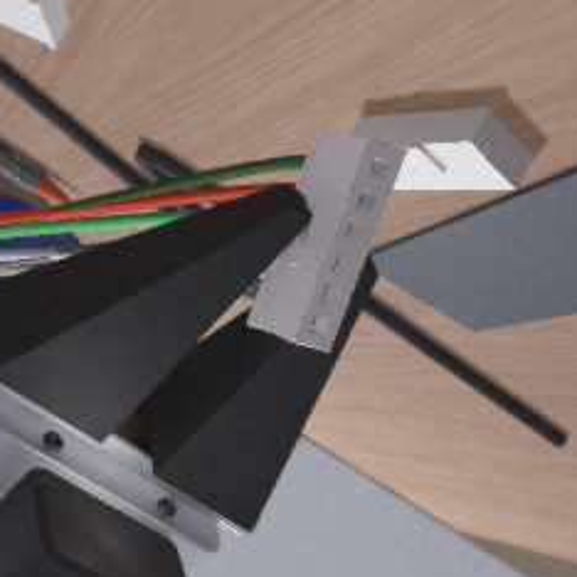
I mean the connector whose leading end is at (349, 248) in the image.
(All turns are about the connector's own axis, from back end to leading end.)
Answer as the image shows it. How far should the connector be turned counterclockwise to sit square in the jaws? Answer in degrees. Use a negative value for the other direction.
-18

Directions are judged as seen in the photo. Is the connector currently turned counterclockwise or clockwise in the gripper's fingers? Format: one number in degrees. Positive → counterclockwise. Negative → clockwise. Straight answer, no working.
18

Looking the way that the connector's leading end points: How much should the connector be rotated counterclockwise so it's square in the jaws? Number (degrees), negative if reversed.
18

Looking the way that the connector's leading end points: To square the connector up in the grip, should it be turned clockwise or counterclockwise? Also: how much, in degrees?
18° counterclockwise
